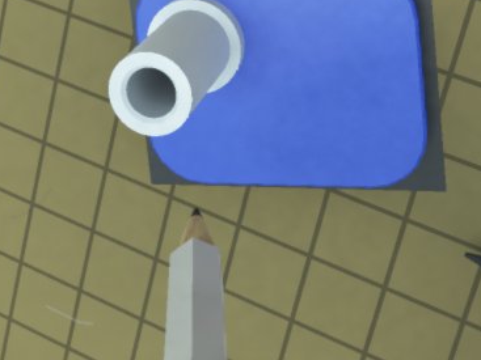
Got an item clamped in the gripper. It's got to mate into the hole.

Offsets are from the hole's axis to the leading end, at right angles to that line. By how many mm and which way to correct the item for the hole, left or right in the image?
8.7 mm left
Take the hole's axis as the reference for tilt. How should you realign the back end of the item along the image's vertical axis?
Tilt it down
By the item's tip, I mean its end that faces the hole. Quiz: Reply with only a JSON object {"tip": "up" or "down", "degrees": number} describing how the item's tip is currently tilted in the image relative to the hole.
{"tip": "down", "degrees": 4}
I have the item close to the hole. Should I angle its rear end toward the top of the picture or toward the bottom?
Bottom
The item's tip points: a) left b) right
a
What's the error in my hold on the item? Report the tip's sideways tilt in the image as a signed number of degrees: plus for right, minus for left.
-16°
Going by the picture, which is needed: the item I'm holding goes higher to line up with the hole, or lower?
higher
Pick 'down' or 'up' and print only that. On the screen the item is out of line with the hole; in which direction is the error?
down
